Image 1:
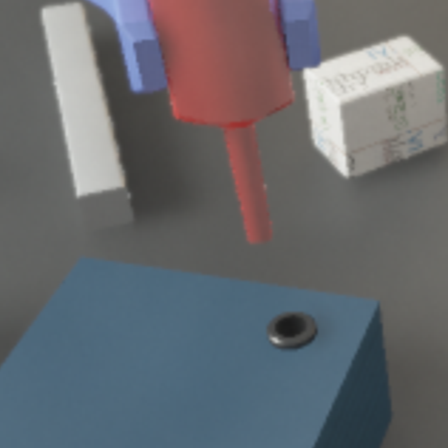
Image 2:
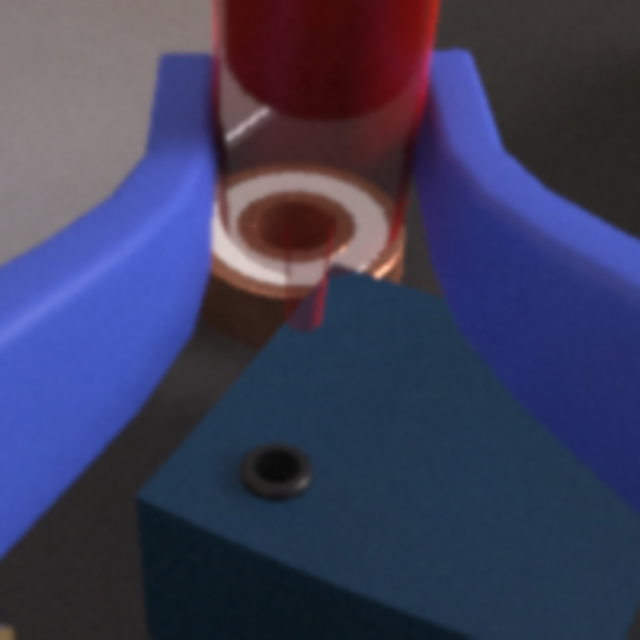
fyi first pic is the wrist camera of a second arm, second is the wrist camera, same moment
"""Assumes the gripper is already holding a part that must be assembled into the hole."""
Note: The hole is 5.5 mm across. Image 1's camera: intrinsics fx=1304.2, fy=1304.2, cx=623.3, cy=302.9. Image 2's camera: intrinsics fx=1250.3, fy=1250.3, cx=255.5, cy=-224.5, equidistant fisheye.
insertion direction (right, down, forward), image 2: [-0.01, 0.95, 0.31]
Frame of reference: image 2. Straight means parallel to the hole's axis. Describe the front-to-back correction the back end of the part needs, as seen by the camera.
Leaning away from the camera
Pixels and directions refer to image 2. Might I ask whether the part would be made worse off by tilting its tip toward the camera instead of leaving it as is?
No
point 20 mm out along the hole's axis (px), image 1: (275, 237)
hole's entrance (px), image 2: (276, 466)
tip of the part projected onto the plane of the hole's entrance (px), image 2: (296, 451)
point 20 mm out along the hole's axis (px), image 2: (280, 347)
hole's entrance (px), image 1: (291, 326)
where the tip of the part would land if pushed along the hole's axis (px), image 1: (279, 338)
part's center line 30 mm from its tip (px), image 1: (224, 53)
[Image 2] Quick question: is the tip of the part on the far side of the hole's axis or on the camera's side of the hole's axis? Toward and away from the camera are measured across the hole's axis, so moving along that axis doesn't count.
far side
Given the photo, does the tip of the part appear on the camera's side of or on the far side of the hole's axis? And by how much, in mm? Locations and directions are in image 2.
far side, 2.6 mm
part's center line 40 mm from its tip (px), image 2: (319, 74)
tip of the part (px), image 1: (260, 238)
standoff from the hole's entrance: 22.3 mm
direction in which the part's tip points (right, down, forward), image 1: [0.05, 0.89, 0.45]
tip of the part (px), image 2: (303, 317)
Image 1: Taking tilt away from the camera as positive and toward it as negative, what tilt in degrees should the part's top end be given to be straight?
-17°
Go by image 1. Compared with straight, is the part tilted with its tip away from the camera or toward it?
It's tilted with its tip toward the camera.
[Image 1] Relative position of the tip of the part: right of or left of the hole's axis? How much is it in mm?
left, 2.2 mm
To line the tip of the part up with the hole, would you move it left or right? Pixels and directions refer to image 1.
right
